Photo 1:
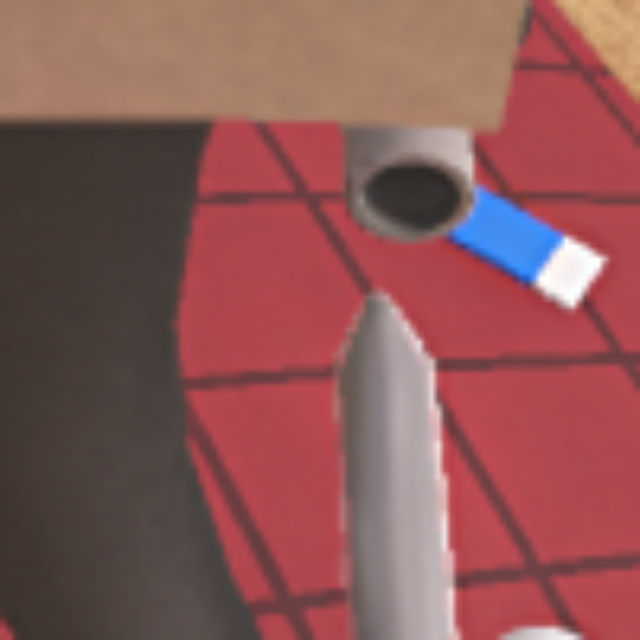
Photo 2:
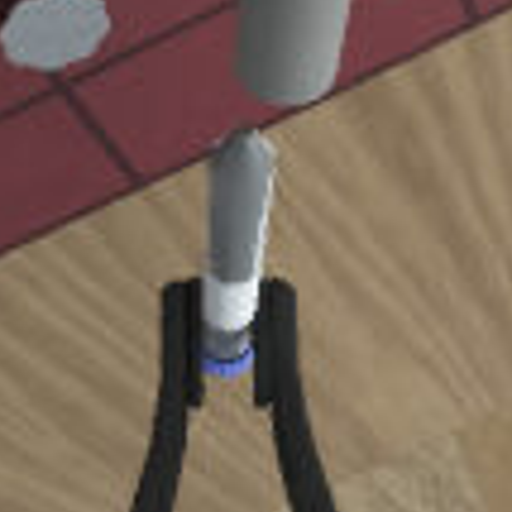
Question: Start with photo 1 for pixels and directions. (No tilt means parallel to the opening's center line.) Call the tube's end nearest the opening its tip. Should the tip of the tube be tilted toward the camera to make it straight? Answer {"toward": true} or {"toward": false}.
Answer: {"toward": false}
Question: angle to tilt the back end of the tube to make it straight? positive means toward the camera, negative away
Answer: +6°
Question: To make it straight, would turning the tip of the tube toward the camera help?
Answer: No
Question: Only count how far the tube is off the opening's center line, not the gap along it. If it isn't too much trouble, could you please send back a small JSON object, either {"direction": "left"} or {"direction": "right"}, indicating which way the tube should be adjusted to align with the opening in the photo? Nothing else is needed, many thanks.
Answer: {"direction": "right"}
